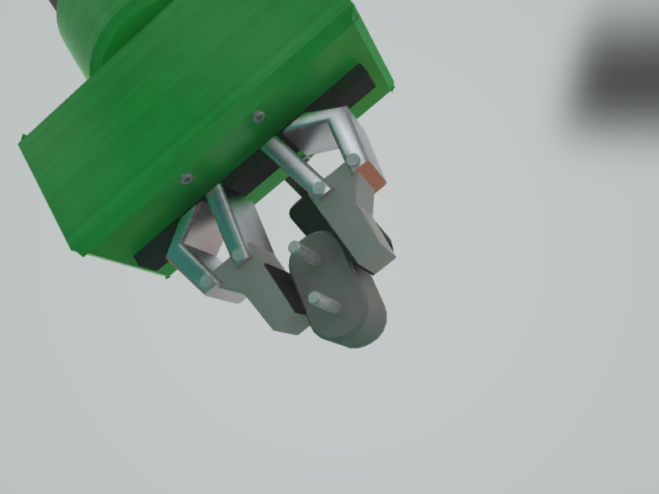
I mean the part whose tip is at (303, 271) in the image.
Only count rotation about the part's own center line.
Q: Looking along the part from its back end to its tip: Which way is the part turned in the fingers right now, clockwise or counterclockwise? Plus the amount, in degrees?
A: Counterclockwise, 11 deg
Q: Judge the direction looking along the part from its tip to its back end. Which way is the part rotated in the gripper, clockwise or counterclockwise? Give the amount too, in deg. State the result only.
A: Clockwise, 11 deg
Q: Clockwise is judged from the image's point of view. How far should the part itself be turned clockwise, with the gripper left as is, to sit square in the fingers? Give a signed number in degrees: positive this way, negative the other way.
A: -11
